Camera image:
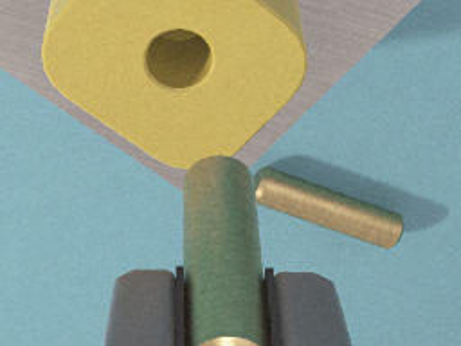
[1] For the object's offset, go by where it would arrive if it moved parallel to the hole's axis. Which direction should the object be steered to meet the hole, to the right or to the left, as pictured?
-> It should be steered to the left.
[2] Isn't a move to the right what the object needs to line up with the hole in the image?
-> No
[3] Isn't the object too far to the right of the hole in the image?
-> Yes
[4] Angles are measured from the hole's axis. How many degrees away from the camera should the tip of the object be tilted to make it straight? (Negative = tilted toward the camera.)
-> -2°
